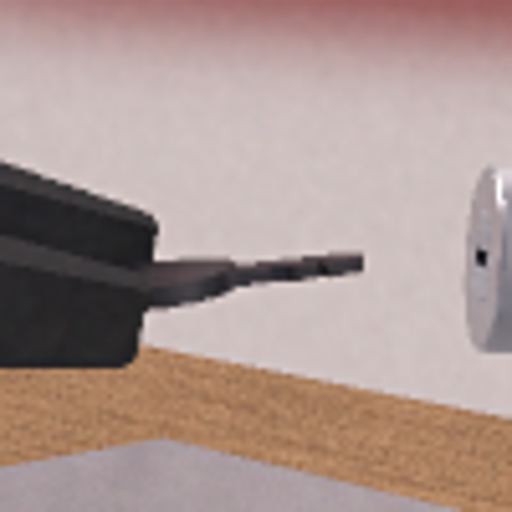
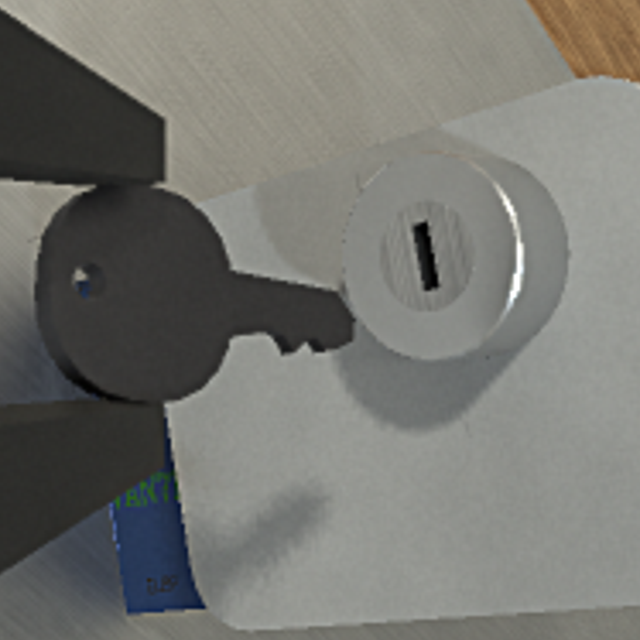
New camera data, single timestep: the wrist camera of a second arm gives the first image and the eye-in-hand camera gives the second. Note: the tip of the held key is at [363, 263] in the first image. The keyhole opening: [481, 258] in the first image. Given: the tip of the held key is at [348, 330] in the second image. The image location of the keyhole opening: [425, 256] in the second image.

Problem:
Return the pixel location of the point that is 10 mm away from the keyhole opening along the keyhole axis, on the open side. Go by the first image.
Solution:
[415, 254]

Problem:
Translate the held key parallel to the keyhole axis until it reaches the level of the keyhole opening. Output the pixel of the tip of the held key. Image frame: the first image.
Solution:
[493, 270]

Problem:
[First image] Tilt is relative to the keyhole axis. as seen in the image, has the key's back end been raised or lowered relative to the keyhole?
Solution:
it's been lowered.

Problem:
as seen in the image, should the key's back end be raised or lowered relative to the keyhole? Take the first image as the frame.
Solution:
it should be raised.

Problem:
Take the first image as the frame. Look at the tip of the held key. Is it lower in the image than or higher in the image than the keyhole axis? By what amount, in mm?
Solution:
1.7 mm lower

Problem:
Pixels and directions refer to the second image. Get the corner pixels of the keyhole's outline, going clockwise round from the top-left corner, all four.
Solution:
[411, 225], [427, 220], [440, 288], [424, 291]

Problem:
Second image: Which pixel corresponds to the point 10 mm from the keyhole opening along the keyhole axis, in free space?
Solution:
[382, 256]

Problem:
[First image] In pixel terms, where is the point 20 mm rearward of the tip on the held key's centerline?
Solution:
[225, 277]

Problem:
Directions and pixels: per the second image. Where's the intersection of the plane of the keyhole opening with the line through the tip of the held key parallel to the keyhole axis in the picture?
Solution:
[433, 324]

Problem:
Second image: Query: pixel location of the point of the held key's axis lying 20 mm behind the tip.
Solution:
[216, 307]

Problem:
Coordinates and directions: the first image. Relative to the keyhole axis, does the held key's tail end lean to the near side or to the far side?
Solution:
Far side

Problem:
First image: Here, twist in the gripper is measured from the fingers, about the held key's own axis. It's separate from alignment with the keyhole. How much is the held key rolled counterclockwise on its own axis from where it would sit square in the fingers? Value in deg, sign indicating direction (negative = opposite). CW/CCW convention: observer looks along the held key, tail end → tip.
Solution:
9

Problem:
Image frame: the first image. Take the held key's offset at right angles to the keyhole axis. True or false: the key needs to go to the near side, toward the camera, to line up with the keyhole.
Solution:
False

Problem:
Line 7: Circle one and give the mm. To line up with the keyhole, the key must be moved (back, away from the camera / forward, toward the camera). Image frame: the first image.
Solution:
Back, away from the camera, 8.8 mm
